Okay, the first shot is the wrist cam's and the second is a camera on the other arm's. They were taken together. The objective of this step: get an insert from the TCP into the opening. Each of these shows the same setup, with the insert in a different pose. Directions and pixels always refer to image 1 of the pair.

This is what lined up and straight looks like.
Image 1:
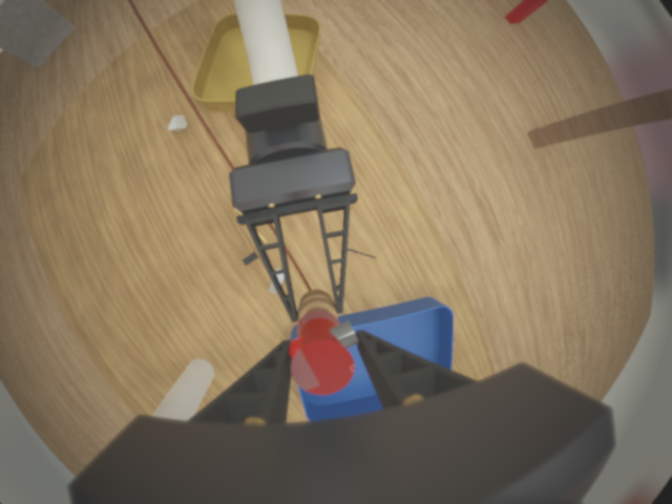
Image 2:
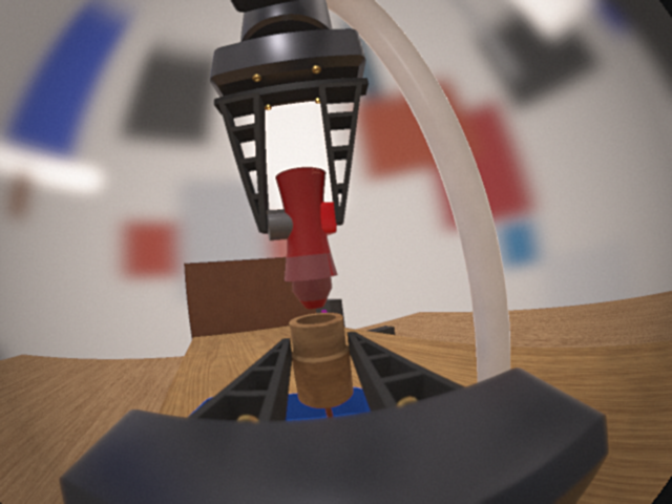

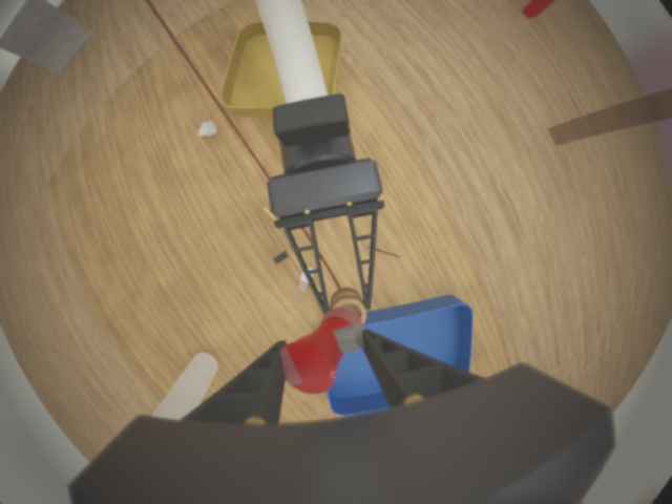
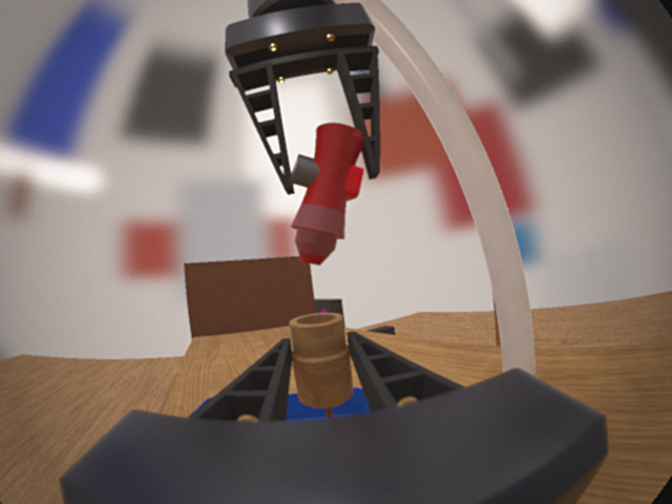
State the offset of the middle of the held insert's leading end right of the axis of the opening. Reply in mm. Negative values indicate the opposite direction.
-0.4
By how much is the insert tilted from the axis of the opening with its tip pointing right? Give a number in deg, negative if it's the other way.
19
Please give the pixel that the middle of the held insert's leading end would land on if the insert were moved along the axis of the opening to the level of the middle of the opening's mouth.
x=346, y=309

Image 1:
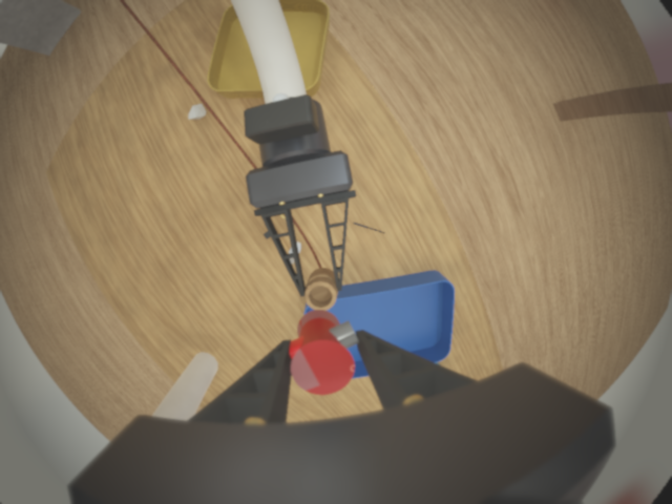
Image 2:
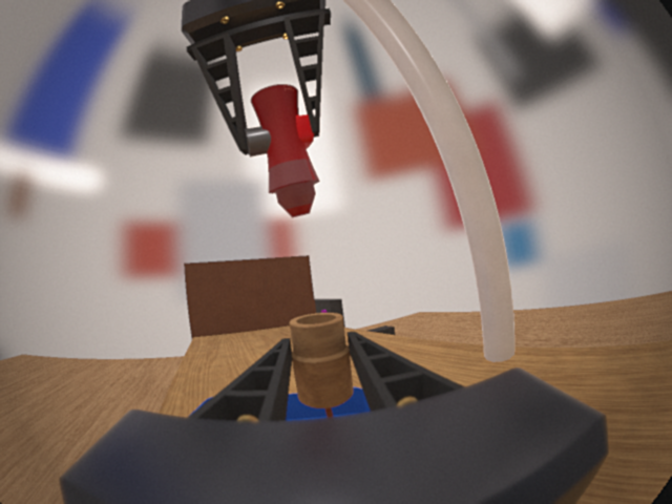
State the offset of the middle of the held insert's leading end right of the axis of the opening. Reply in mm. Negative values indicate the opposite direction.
1.8
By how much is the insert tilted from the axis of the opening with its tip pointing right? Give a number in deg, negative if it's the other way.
-4
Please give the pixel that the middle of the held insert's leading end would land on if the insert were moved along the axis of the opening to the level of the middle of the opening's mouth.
x=322, y=296
